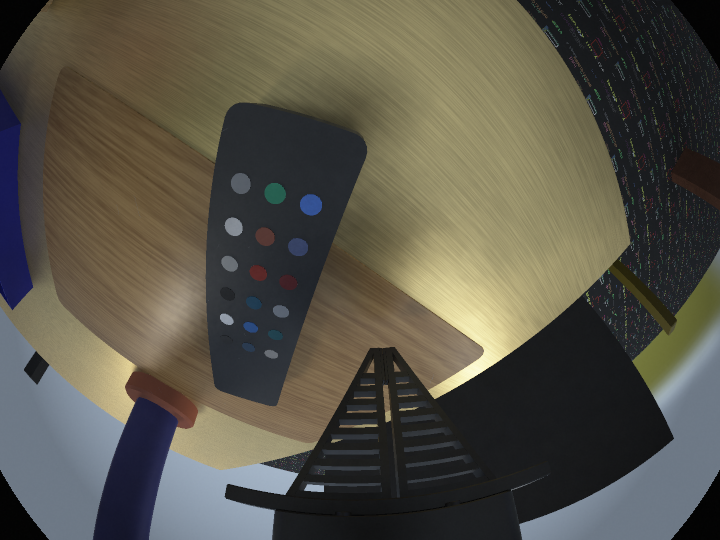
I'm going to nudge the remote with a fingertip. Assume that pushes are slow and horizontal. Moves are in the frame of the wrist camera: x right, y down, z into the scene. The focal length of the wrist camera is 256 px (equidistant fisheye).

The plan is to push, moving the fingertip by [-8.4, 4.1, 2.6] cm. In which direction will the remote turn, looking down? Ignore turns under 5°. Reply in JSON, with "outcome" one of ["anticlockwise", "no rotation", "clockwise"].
{"outcome": "clockwise"}
